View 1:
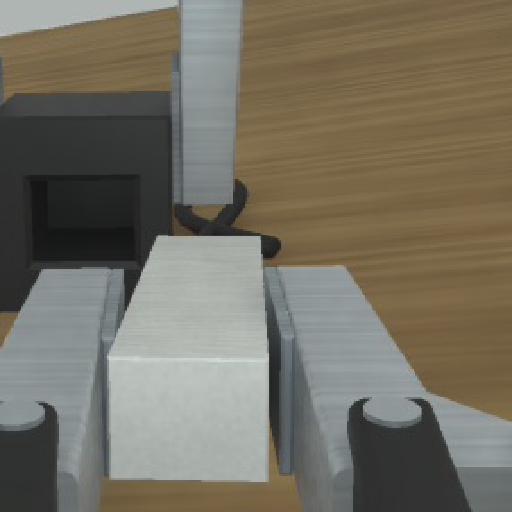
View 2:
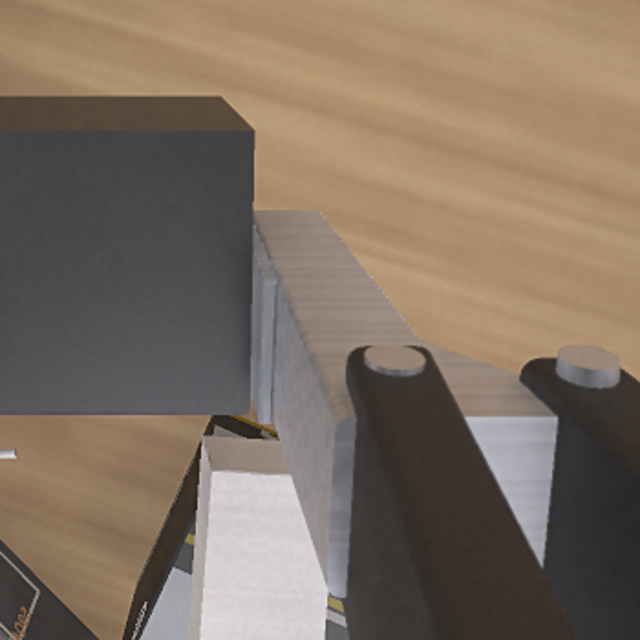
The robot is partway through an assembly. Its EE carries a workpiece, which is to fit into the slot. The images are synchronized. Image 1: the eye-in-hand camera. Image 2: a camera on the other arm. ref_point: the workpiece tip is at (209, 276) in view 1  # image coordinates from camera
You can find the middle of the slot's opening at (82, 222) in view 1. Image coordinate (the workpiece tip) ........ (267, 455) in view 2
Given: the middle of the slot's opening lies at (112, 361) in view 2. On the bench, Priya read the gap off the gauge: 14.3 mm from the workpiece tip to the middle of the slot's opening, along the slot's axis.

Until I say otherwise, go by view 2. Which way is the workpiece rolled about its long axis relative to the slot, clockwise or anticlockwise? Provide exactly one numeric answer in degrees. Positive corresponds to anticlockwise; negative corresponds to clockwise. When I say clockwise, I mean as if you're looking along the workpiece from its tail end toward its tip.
0.0
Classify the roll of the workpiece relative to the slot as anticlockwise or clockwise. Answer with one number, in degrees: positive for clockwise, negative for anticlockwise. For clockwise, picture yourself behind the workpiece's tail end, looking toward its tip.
0.0
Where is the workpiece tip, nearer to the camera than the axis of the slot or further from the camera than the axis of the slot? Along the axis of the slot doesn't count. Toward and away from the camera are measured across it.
further
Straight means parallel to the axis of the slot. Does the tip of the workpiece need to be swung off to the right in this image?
No.
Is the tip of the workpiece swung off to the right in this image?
Yes.
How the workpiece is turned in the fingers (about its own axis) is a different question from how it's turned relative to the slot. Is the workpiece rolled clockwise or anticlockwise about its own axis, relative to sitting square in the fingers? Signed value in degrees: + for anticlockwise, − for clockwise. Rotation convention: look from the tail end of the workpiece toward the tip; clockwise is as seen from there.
-0.1
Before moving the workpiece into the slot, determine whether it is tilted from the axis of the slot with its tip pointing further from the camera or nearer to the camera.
further
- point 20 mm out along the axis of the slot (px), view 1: (71, 256)
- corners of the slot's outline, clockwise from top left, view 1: (29, 182), (133, 181), (135, 262), (32, 263)
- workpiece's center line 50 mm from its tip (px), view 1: (193, 383)
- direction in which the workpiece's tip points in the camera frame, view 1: [0.07, -0.13, 0.99]
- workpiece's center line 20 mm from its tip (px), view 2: (255, 605)
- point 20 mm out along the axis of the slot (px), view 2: (111, 515)
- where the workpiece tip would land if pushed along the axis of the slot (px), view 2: (269, 348)
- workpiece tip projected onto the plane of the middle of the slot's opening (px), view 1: (206, 250)
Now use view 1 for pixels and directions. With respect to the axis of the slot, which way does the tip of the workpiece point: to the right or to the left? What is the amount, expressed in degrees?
right, 3.7°
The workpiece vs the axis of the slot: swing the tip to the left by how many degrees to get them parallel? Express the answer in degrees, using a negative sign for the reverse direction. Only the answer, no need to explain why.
3.7
